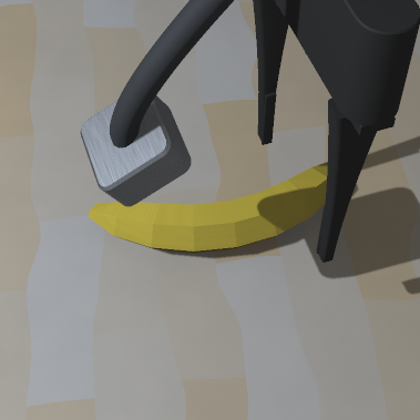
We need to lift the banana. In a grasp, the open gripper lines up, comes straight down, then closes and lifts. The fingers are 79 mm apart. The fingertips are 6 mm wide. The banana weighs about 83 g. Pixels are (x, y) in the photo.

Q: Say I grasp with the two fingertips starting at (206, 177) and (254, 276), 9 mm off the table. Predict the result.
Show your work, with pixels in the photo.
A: Way in: clear.
The fingers overlap it by 19 mm from their tips.
Width at the pads: 33 mm
Once gripped, the pads press on it about 5° from head-on.
Weight: about 83 g
Center of mass: (226, 215), 8 mm horizontally from the middle of where it's gripped
The pads can hold that.
Answer: It's held firmly, and lifts cleanly.
